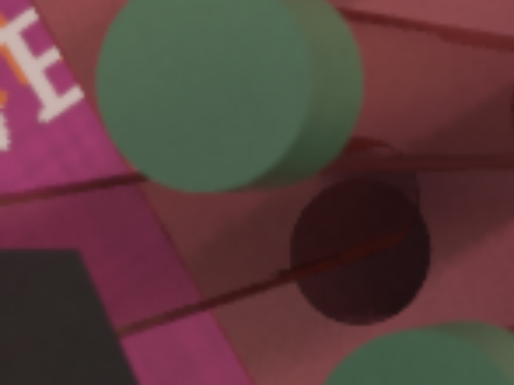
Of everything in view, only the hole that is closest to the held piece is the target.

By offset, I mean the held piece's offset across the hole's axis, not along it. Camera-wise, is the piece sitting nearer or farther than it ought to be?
nearer
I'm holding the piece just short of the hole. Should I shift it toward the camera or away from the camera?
I should shift it away from the camera.
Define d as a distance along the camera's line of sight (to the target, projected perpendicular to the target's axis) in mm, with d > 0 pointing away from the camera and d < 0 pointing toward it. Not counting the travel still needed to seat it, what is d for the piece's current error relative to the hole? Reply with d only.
-1.0
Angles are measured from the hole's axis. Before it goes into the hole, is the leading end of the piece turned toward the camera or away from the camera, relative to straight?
away
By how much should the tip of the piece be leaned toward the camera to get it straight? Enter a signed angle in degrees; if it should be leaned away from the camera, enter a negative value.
5°
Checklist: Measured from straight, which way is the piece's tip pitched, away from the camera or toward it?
The tip is pitched 5° away from the camera.
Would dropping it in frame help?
Yes
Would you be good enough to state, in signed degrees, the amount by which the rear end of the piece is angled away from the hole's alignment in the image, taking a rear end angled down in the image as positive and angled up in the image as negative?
+5°
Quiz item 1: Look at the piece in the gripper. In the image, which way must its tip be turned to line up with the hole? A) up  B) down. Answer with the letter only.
B
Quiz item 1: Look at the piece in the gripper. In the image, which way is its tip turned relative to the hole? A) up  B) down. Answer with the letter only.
A
